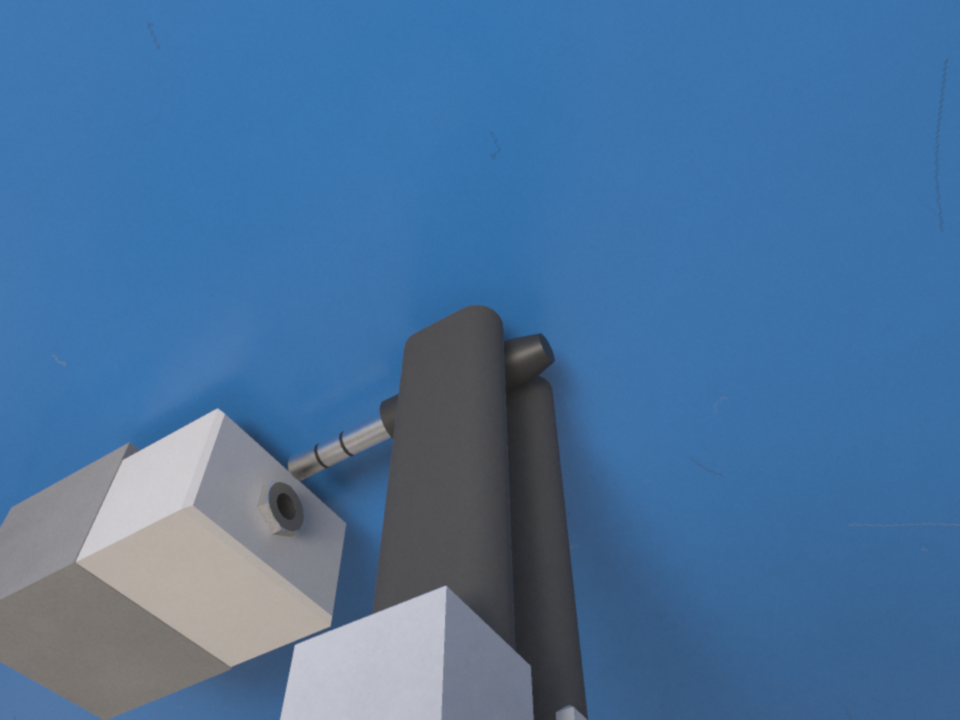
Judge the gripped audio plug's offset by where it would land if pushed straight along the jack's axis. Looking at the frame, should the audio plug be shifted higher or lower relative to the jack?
Lower
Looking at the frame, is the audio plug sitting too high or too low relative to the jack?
Too high
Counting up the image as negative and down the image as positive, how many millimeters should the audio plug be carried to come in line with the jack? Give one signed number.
+7.1 mm
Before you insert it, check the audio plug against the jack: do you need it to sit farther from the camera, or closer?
Closer
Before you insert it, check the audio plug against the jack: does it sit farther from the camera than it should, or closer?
Farther
